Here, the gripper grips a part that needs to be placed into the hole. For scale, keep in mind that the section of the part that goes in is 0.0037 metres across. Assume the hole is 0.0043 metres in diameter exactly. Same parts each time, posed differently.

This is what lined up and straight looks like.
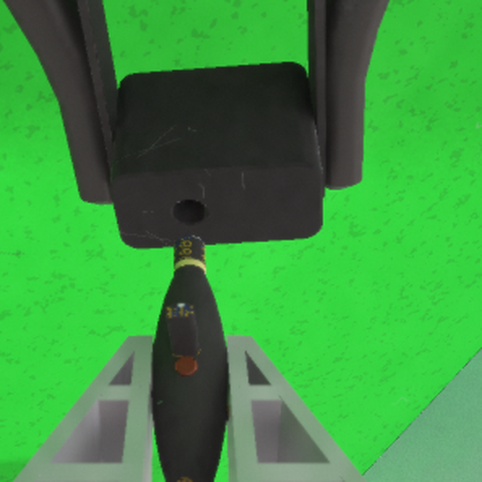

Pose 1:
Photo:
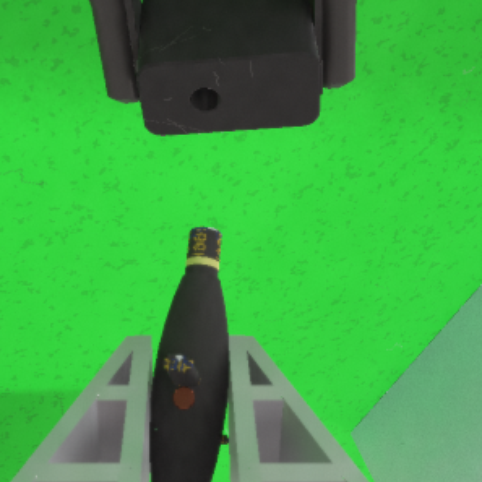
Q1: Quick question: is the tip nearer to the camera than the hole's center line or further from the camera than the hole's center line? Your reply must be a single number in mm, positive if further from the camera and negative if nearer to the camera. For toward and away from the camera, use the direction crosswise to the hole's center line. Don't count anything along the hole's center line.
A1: -5.6
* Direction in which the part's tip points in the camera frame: [0.10, -0.89, 0.45]

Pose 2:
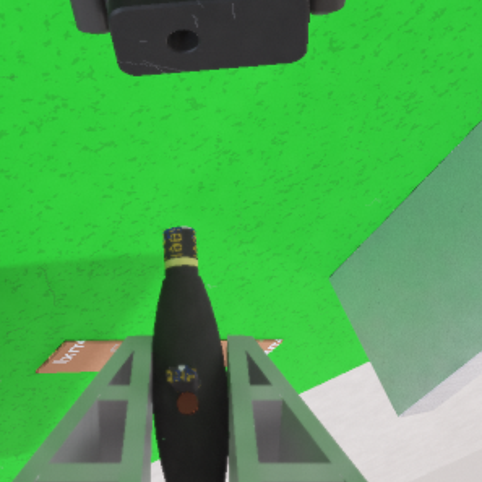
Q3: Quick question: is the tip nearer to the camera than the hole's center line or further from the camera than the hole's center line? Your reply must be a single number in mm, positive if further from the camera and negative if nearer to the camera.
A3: 0.2
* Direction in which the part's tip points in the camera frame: [-0.07, -0.92, 0.40]

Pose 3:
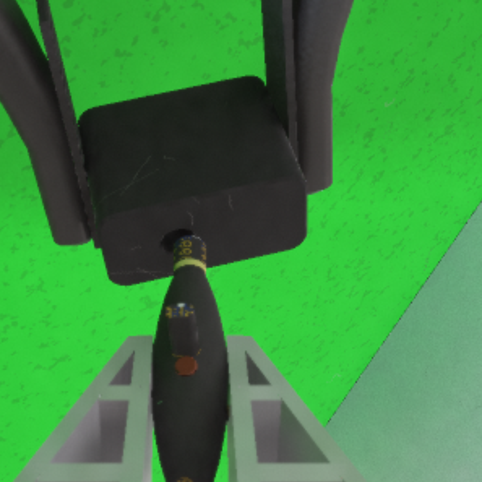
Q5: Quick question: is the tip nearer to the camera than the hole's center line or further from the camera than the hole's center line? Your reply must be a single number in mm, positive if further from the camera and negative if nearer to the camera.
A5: -1.3
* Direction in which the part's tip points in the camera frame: [0.00, -0.67, 0.74]

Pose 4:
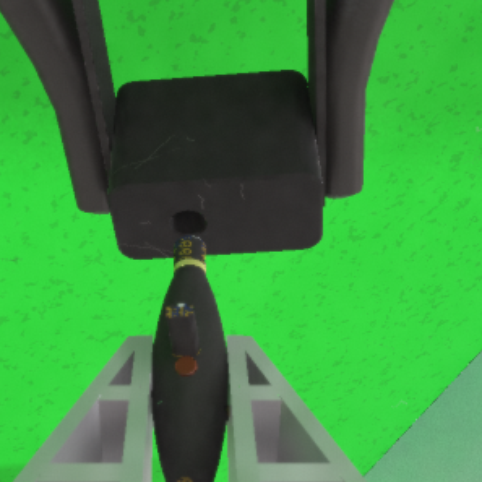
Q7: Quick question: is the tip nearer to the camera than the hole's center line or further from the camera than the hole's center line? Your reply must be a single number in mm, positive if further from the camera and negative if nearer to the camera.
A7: 0.0
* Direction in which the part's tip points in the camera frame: [0.00, -0.67, 0.74]

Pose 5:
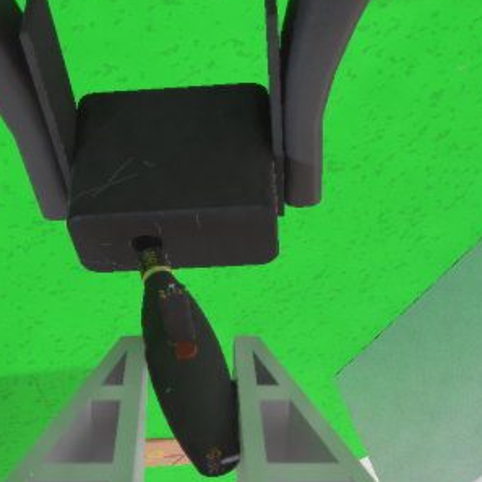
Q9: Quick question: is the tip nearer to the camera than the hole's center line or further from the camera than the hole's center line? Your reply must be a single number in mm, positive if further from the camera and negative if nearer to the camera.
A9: -2.3
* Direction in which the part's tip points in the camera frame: [-0.24, -0.52, 0.82]

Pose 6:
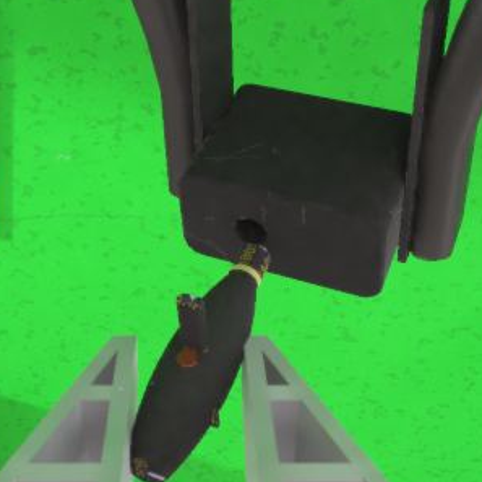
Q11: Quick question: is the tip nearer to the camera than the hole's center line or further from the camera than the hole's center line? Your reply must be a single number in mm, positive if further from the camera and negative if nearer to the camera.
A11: 0.0
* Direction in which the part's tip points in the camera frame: [0.40, -0.60, 0.69]

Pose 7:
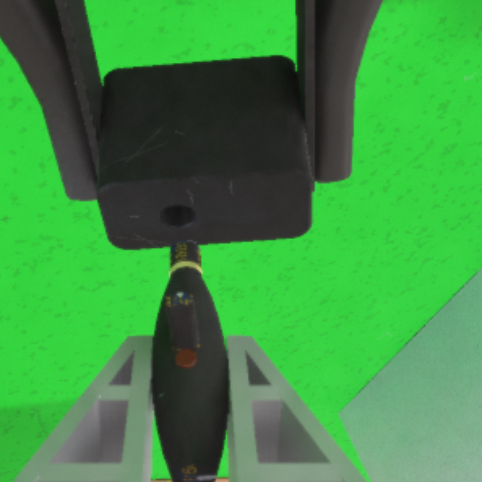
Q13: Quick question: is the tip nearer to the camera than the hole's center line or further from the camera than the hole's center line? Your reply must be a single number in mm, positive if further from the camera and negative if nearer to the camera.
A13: 1.3
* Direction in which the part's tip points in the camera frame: [-0.03, -0.61, 0.79]
